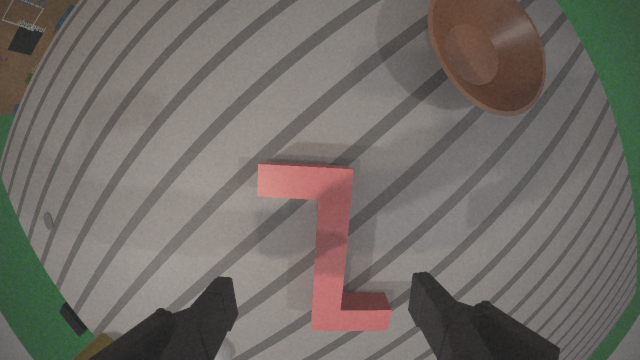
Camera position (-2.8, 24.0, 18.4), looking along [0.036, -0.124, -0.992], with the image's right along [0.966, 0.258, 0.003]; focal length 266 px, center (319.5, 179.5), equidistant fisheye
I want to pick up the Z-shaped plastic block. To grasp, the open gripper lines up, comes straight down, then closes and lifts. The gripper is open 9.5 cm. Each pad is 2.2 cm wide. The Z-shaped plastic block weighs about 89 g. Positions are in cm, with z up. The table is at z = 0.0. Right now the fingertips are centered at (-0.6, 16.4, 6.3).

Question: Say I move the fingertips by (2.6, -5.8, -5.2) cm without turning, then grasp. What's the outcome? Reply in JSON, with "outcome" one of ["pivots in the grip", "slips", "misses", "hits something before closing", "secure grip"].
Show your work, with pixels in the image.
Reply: Open fingertips: (275, 327) and (392, 322)
Their height above the table: 1.1 cm
Way in: clear.
The fingers overlap it by 1.5 cm from their tips.
They meet a corner or a slope.
That's too steep for friction to hold.
Answer: {"outcome": "slips"}
